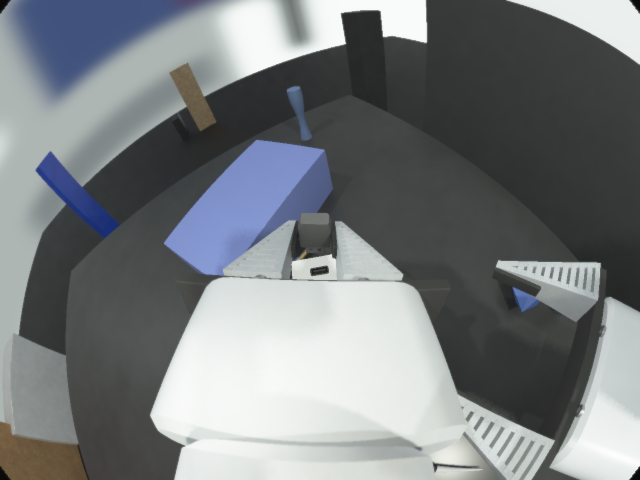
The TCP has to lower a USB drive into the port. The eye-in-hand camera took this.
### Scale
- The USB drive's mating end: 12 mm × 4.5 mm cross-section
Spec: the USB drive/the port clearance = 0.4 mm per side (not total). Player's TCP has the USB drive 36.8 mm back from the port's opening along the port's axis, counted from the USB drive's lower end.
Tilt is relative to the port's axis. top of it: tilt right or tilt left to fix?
left

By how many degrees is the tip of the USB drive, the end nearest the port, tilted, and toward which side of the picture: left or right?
8° to the left

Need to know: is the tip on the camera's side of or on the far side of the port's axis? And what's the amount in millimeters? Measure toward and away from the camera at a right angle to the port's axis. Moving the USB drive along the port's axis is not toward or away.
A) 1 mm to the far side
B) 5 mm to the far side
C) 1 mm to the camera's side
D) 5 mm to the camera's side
D

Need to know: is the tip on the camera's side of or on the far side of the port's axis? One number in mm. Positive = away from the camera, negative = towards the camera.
-5

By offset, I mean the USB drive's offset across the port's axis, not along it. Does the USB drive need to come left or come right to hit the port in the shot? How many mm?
Left, 3 mm

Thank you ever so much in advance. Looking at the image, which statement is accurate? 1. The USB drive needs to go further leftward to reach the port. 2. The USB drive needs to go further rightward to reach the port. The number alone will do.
1

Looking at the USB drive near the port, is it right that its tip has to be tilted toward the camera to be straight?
Yes

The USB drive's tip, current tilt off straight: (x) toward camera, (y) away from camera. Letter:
y
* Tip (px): (315, 250)
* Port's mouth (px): (319, 270)
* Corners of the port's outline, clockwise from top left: (311, 269), (327, 266), (327, 272), (311, 275)
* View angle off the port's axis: 28°
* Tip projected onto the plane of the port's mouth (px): (324, 274)
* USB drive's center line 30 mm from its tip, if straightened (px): (304, 221)
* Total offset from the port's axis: 5 mm
